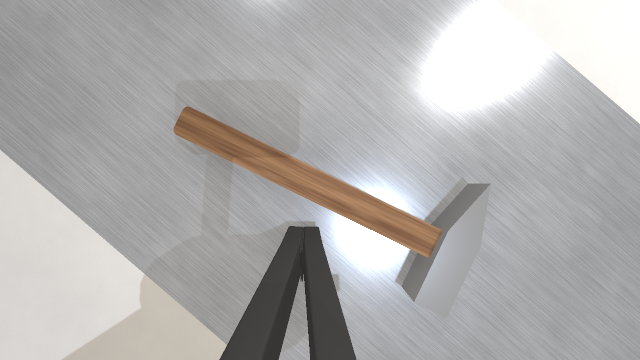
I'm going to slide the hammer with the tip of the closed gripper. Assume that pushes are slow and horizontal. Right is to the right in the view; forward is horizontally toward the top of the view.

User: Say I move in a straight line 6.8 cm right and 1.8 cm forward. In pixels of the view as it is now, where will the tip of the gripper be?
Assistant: (408, 214)

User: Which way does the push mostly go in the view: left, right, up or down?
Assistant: right

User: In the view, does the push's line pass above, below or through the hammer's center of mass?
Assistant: Above it

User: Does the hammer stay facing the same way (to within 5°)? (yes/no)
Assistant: no
